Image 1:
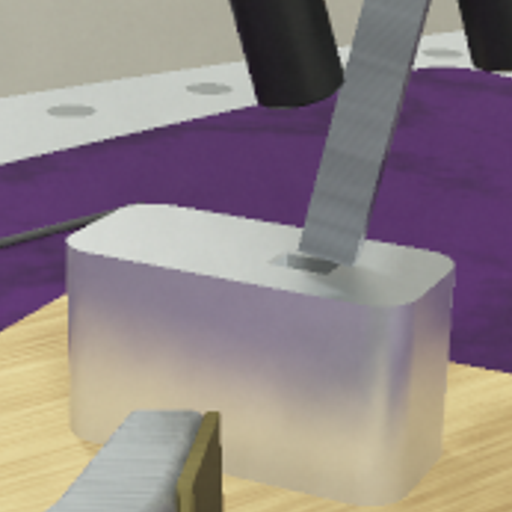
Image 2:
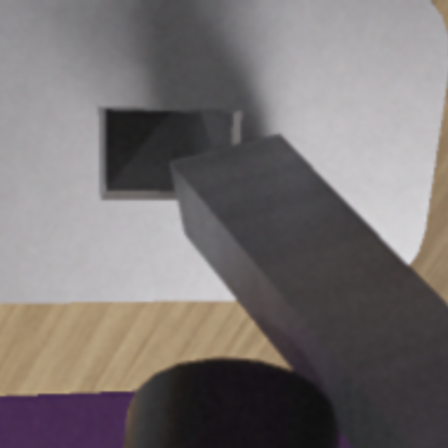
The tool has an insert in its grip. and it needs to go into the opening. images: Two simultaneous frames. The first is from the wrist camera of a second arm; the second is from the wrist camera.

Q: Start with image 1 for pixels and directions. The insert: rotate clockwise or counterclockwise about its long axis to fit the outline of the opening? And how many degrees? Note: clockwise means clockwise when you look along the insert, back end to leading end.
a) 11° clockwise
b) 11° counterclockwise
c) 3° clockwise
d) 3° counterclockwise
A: a

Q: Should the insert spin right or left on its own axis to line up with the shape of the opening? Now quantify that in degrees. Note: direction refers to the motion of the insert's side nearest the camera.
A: 11° left

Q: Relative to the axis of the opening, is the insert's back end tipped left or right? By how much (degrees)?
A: 12° right

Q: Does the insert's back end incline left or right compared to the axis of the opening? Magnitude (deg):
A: 12° right

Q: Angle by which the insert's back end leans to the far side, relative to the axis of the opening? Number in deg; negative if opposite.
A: -1

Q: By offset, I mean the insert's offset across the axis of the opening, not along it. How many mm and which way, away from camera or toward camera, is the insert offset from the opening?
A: 2.6 mm toward the camera.

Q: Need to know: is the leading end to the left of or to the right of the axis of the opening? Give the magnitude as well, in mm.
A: 3.5 mm right

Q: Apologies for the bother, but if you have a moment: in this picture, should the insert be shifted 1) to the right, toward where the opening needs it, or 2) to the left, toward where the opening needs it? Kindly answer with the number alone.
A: 2
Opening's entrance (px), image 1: (306, 261)
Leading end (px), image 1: (329, 254)
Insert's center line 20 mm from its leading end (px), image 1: (362, 131)
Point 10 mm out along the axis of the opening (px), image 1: (308, 200)
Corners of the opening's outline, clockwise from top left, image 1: (269, 263), (287, 250), (342, 260), (325, 273)
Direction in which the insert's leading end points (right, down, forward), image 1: [-0.26, 0.90, 0.34]
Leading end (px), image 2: (231, 183)
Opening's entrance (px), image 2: (170, 155)
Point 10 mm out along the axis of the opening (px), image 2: (191, 222)
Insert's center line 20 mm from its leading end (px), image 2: (342, 309)
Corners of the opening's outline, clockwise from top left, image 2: (105, 111), (234, 116), (230, 195), (106, 194)
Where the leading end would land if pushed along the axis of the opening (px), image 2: (226, 169)
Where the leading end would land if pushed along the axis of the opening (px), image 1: (328, 268)
